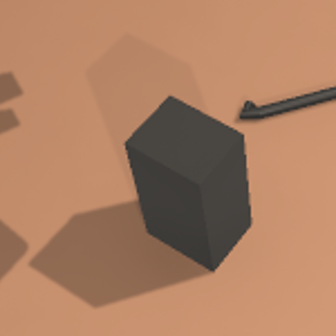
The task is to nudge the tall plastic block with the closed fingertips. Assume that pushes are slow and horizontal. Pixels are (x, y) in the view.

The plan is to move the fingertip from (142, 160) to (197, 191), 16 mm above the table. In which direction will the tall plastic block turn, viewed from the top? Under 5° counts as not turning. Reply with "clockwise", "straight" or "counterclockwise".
clockwise
